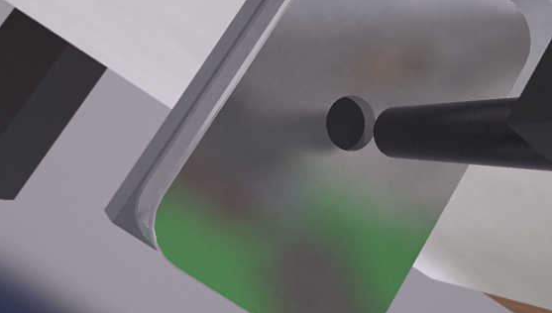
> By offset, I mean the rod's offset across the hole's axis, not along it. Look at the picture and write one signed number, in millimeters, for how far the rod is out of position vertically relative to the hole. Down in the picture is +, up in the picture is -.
+2 mm
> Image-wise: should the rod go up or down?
Up
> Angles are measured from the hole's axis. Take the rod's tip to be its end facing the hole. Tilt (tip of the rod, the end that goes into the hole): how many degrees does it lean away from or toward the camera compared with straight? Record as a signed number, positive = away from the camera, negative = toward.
2°
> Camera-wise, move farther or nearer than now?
Nearer
